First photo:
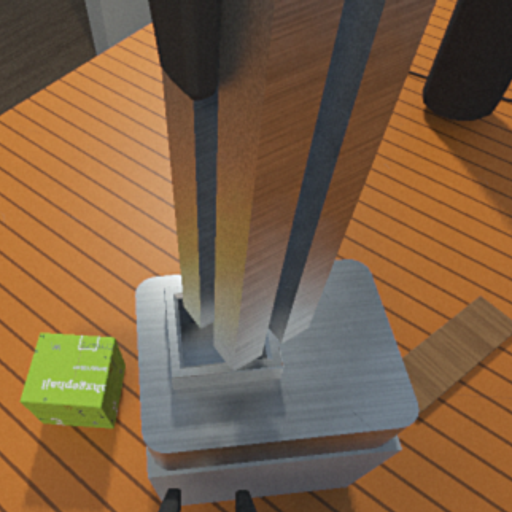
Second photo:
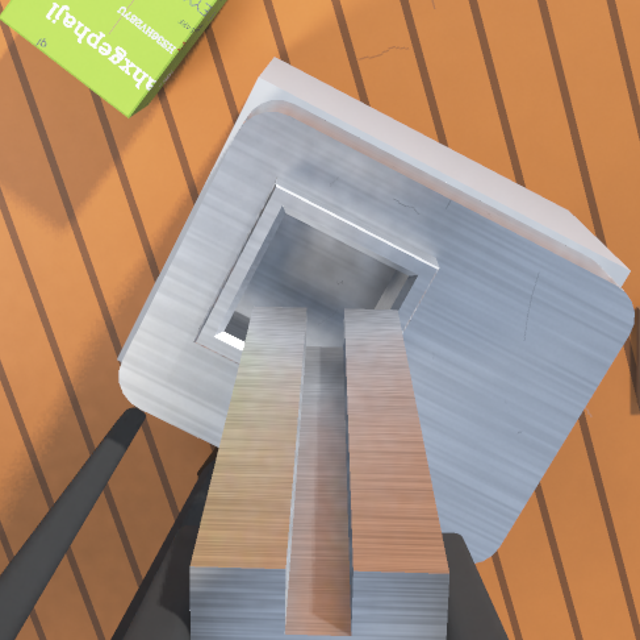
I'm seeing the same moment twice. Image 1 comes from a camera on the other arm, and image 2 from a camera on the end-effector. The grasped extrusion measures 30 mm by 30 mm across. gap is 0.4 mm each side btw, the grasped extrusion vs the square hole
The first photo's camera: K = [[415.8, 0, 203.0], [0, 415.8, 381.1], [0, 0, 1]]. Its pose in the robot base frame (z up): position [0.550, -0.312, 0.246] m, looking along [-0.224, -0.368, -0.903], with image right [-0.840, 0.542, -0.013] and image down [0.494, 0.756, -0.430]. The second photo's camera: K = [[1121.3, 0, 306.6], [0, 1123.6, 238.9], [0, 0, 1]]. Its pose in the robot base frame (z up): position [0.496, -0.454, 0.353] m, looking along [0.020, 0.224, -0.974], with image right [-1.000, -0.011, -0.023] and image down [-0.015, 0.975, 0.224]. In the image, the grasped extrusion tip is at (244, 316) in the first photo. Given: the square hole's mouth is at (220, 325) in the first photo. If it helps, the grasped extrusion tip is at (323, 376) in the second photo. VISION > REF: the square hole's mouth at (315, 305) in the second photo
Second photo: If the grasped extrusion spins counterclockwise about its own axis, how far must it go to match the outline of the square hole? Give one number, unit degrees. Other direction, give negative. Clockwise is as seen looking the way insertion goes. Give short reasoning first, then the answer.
Across its tip, its midline runs from (253, 374) to (395, 378)
Matched to the square hole, that would run from (260, 345) to (386, 407)
So it's rolled about 26° counterclockwise
Final answer: -26
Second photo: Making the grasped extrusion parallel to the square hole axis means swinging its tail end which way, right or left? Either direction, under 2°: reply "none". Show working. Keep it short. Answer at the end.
Tip at (323, 376)
50 mm back along its center line: (321, 479)
If it were straight, that would be at (321, 479)
The difference has a component of 0.0 px right
At about 5.97 px/mm, that's 0.0 / 5.97 = 0.0 mm
Its tail end leans asin(0.0 / 50) = 0° that way
Final answer: none
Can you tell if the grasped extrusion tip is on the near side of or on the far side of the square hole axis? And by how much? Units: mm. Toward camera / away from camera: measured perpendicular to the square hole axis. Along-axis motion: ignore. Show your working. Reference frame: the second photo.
The second photo: tip at (323, 376), square hole at (315, 305)
The first photo: tip at (244, 316), square hole at (220, 325)
Let g be the gap along the axis, d the offset away from the second photo's camera, and s the offset to the right in the second photo
s ≈ 2.4 mm
In the second photo it looks 14.7 mm out along the axis: 0.28 g + 0.96 d - 0.02 s = 14.7
In the first photo it looks 3.1 mm out along the axis: 0.55 g - 0.69 d + 0.48 s = 3.1
Solving: g = 16.7 mm, d = 10.5 mm
Final answer: far side, 10.5 mm
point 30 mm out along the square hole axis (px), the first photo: (223, 272)
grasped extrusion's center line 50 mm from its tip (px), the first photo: (262, 190)
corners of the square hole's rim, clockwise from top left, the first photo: (177, 296), (254, 288), (268, 356), (183, 364)
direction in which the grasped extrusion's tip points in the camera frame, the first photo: [0.01, 0.43, 0.90]
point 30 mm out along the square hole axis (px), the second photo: (313, 348)
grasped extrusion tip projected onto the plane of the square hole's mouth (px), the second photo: (324, 351)
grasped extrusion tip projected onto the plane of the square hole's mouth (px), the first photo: (241, 342)
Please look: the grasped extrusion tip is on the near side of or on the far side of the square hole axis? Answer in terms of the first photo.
near side
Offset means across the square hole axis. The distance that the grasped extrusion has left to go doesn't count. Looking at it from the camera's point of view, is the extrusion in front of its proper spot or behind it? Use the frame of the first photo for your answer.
front
